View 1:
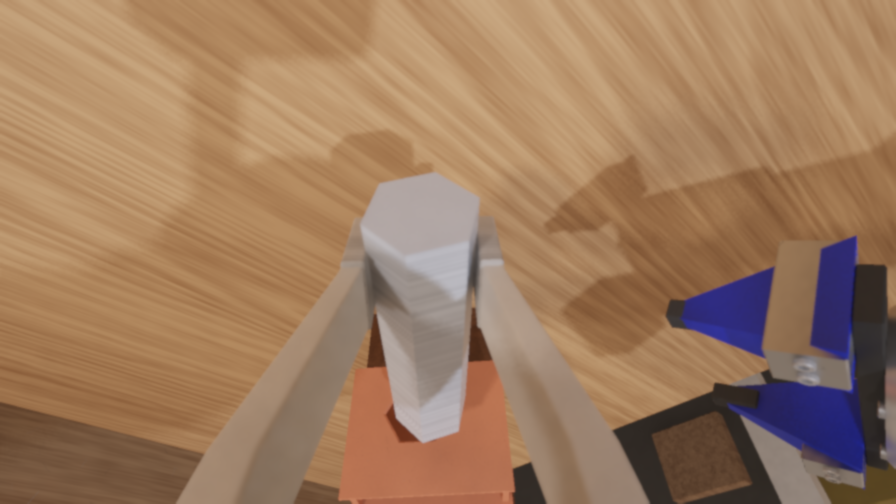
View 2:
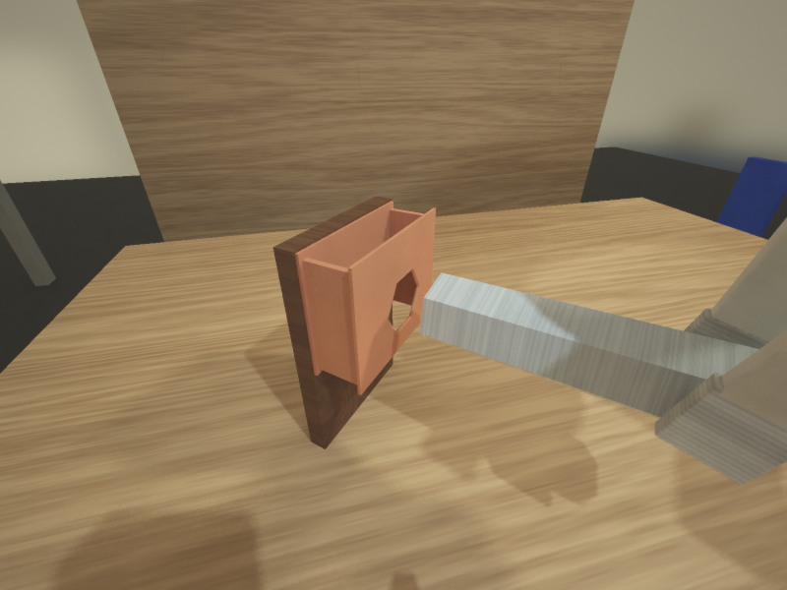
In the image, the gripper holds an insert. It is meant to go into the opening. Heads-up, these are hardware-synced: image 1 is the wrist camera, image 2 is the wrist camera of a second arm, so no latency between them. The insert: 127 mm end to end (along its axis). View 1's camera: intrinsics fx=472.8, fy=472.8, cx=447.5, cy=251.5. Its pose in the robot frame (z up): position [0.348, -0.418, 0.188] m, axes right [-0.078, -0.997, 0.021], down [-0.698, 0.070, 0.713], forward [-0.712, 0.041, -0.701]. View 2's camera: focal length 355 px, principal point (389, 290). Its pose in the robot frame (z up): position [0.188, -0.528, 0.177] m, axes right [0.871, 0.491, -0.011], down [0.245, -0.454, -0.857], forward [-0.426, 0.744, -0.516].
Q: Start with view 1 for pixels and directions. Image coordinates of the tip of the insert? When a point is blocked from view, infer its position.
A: (431, 407)
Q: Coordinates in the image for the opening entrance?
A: (418, 411)
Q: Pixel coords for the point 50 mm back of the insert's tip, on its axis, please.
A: (428, 353)
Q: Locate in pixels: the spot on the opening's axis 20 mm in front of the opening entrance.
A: (412, 392)
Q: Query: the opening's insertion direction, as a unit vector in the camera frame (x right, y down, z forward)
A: [0.08, 0.70, 0.71]
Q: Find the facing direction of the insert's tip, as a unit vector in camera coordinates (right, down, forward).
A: [-0.01, 0.67, 0.74]
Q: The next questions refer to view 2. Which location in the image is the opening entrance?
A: (405, 301)
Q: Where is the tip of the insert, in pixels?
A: (436, 307)
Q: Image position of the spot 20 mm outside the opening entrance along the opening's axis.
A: (440, 311)
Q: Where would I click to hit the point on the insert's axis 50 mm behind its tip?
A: (548, 340)
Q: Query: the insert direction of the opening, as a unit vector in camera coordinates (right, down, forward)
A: [-0.87, -0.25, 0.43]
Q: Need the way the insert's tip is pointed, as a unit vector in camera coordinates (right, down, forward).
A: [-0.83, -0.24, 0.51]
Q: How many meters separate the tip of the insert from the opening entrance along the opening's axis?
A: 0.0215 m
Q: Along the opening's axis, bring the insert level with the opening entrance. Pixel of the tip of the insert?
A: (396, 295)
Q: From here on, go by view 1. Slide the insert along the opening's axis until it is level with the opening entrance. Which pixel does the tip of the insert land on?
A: (435, 427)
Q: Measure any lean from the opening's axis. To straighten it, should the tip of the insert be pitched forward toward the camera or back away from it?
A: The tip should be pitched forward toward the camera.
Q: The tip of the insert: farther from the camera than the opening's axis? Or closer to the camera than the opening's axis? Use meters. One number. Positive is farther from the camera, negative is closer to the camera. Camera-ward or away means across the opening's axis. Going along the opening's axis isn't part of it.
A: -0.0108
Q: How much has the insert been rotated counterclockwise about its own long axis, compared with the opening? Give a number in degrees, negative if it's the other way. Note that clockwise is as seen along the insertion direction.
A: +17
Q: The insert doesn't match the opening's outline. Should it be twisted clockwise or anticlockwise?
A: clockwise
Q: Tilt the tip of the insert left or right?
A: Right
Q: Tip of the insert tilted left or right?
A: Left
